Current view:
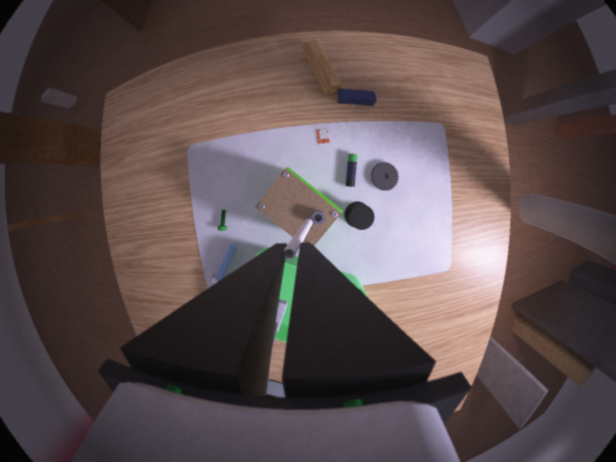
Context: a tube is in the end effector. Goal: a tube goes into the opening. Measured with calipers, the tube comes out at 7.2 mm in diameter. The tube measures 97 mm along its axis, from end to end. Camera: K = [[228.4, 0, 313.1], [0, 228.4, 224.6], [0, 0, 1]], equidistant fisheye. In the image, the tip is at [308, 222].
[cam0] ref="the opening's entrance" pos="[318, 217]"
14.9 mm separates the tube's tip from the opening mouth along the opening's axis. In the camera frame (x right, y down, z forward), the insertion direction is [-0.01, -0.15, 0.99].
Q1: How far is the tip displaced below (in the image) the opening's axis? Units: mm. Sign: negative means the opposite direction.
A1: 2.5

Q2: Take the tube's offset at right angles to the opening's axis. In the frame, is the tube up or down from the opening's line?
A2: It's down from the line in the frame.

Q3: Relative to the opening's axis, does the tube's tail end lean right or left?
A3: Left

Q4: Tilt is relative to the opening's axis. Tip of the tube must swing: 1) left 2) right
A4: 1

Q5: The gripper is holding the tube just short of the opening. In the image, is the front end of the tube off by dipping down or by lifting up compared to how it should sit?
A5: up

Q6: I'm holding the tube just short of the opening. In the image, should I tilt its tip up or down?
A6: Down

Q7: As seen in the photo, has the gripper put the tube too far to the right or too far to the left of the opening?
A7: It has put it too far to the left.

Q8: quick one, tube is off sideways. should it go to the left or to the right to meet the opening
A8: to the right
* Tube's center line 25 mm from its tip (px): [305, 227]
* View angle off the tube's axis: 12 deg
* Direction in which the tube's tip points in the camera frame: [0.09, -0.19, 0.98]
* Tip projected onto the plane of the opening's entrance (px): [308, 220]
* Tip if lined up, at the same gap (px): [318, 219]
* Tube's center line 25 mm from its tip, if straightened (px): [308, 226]
